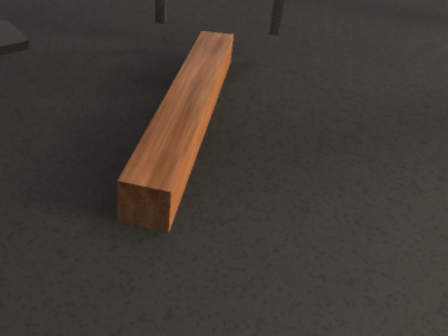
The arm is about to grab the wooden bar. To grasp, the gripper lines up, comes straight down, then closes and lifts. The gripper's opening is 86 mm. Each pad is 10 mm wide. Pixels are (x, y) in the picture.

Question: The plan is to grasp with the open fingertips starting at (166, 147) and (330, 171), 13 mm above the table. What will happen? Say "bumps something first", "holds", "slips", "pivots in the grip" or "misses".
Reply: bumps something first
